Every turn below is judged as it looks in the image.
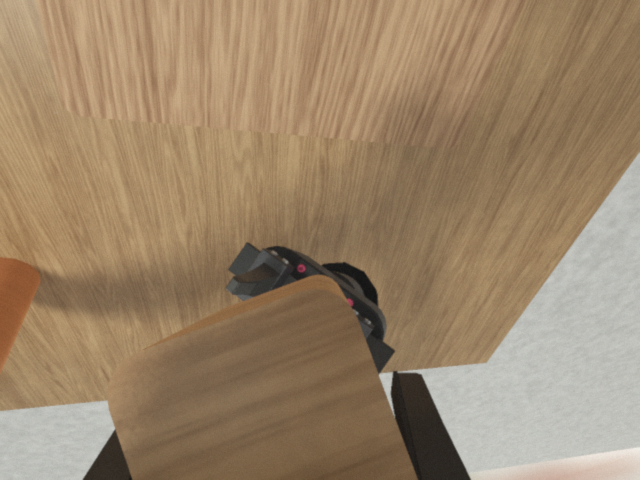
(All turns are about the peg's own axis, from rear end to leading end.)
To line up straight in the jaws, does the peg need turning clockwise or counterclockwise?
clockwise
